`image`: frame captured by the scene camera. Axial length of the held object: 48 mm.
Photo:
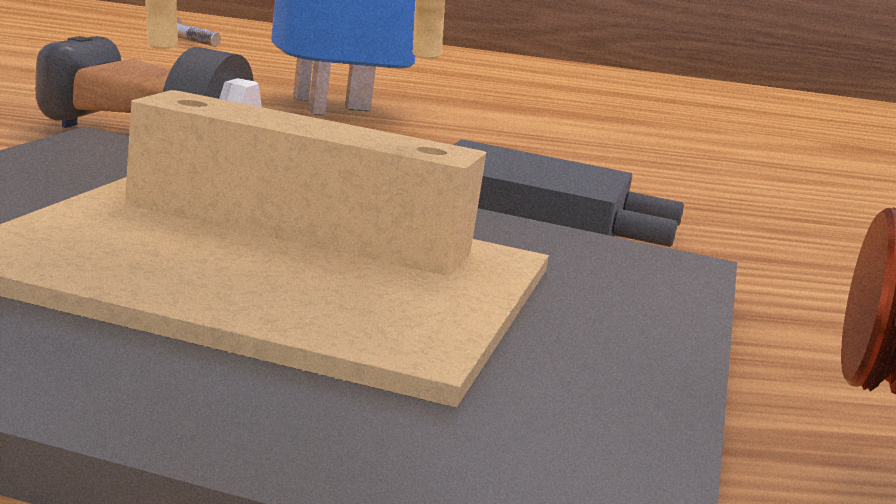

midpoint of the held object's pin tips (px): [296, 51]
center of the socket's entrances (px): [309, 126]
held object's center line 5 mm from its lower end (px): [296, 23]
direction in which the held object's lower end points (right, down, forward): [-0.06, 0.90, 0.42]
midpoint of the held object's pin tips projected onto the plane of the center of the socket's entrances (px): [288, 124]
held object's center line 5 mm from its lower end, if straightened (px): [299, 22]
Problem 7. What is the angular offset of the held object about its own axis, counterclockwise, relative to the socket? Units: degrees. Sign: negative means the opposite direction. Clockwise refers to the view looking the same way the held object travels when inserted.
+20
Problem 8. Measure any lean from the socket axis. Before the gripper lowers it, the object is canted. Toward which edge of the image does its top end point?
Left
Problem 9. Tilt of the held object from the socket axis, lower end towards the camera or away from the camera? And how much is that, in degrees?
away, 8 degrees
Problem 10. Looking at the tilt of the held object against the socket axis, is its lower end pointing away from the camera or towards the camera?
away
